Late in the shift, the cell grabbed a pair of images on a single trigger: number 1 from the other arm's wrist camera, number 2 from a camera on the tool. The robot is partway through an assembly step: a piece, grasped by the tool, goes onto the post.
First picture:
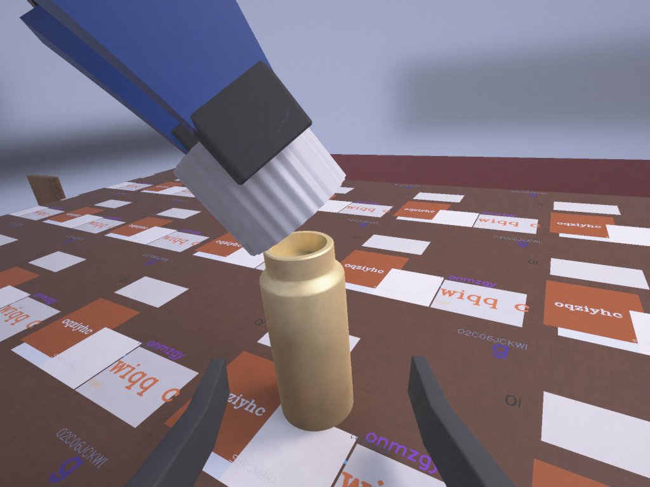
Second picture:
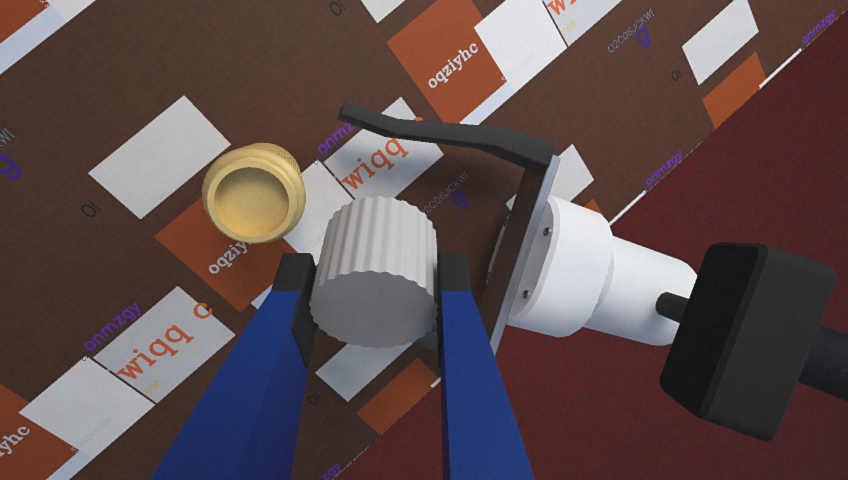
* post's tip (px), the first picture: (298, 243)
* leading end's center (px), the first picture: (297, 213)
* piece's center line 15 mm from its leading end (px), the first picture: (262, 172)
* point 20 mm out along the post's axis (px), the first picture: (292, 198)
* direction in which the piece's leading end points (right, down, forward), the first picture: [0.63, 0.73, 0.27]
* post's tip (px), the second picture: (252, 202)
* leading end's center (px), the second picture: (381, 239)
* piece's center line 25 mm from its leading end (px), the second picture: (375, 300)
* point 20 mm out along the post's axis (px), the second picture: (247, 212)
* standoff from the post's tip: 27.1 mm
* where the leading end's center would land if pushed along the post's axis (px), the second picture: (367, 222)
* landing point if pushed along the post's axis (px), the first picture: (306, 294)
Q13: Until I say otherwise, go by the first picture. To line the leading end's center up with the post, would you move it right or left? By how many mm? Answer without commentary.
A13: left, 0.9 mm
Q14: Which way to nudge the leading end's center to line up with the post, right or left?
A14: left
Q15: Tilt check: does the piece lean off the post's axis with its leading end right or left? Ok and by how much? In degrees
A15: right, 34°
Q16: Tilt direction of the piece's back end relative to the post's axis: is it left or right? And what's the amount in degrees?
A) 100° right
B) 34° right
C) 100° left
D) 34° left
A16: D
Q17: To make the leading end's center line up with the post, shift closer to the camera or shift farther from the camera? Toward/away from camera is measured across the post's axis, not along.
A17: farther
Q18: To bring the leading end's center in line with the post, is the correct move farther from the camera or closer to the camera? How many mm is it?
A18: farther, 41.5 mm
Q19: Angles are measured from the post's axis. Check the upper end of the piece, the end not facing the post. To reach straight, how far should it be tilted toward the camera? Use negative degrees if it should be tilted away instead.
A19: 8°
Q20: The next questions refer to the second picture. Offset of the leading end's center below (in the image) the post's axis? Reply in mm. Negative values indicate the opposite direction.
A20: 9.7
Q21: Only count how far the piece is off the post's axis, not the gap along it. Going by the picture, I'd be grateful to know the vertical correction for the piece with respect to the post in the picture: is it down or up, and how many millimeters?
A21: Up, 9.7 mm
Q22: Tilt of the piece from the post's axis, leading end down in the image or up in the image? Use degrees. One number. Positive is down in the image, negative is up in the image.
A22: -30
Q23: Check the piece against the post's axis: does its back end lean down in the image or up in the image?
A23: down
